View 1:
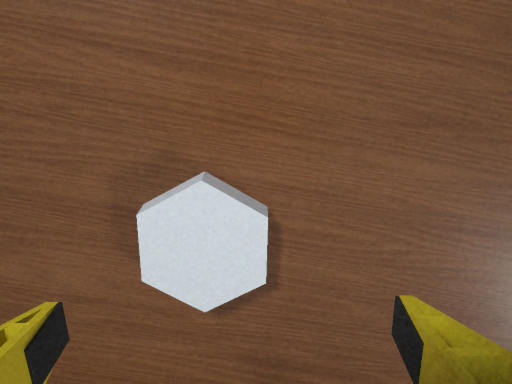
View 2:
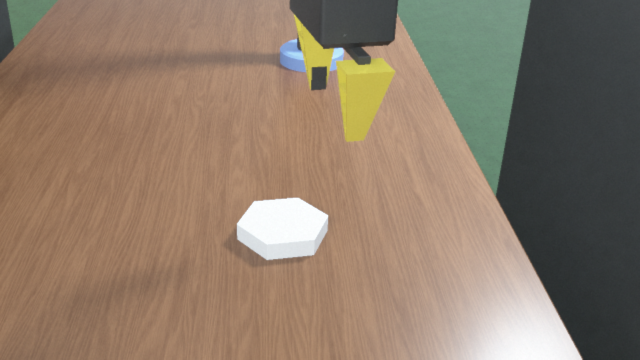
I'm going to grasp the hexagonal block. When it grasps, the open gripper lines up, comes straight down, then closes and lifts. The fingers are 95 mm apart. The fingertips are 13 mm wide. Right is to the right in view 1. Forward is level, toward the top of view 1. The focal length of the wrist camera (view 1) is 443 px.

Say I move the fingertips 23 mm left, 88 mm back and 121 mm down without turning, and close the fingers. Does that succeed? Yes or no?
No
